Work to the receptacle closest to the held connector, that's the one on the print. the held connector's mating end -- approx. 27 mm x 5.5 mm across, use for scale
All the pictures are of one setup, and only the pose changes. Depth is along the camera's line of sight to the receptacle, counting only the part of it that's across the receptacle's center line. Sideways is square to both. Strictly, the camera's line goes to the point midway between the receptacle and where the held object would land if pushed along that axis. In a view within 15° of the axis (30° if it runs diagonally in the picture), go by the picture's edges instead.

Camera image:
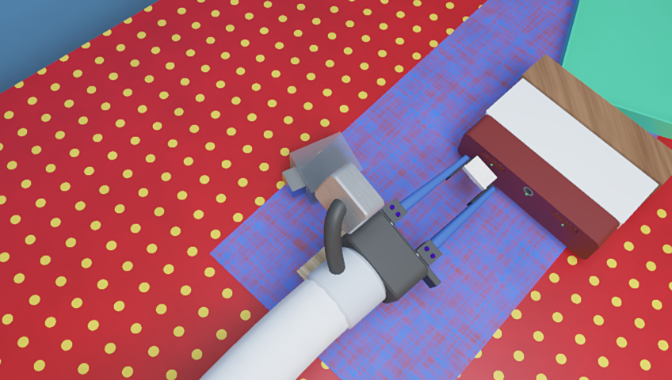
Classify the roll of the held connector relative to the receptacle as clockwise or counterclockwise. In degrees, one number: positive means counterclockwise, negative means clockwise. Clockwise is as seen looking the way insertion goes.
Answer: -10.3
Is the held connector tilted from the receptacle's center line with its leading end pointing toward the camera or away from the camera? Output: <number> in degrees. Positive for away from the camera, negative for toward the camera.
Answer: -0.6
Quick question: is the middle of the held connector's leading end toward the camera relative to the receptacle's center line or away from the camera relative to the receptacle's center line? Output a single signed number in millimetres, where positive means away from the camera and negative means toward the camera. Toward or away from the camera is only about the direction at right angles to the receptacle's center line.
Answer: -2.4

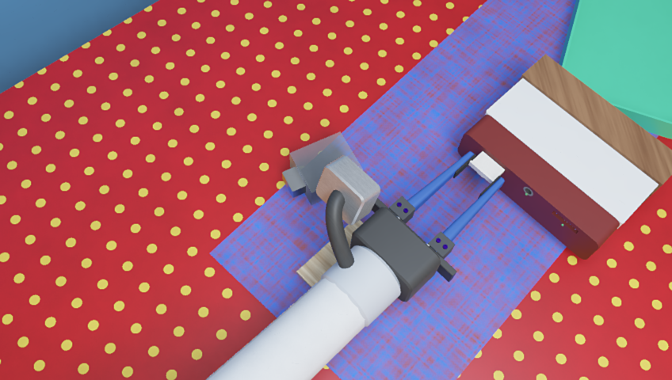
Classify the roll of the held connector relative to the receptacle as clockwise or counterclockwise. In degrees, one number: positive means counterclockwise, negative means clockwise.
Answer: 0.0
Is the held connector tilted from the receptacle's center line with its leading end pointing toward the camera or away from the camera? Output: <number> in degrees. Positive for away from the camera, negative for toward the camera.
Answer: 0.0
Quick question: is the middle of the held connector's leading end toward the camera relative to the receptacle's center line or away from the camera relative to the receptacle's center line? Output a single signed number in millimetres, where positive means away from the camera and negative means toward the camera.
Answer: 0.0
